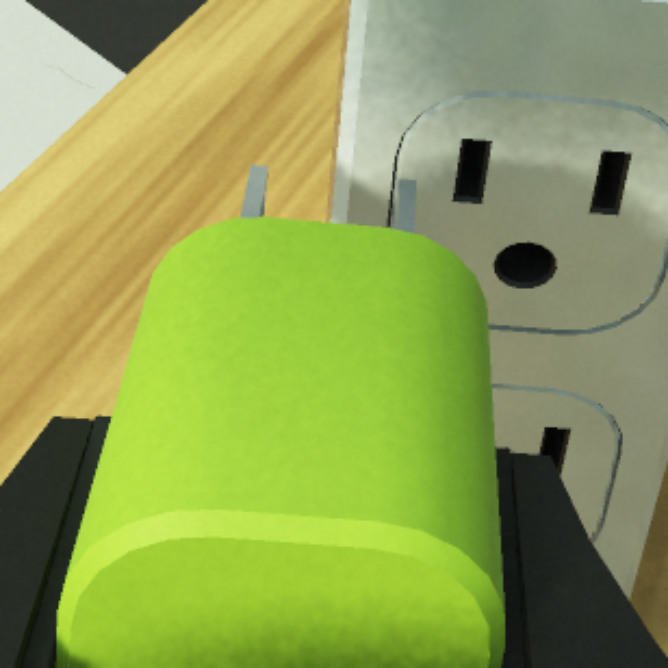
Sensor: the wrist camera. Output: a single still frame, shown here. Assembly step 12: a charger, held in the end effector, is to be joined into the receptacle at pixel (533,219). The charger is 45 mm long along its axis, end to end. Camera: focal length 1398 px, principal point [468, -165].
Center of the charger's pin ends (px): [325, 249]
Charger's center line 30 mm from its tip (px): [294, 529]
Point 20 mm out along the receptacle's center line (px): [545, 398]
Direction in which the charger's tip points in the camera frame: [-0.03, -0.36, 0.93]
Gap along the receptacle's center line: 5.9 mm
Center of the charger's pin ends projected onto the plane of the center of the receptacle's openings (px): [330, 201]
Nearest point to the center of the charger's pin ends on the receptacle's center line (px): [536, 267]
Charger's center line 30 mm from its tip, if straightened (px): [288, 568]
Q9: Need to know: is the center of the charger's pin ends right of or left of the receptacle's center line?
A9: Left
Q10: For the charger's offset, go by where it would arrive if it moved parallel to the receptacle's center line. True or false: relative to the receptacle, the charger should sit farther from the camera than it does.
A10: True
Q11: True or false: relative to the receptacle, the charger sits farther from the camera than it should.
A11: False
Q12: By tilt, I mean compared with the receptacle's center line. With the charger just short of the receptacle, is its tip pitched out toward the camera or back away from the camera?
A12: Back away from the camera
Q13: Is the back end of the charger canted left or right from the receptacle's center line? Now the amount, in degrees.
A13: Right, 1.0°
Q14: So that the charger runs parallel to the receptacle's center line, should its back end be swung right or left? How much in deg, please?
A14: Left, 1.0°
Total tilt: 7.5°
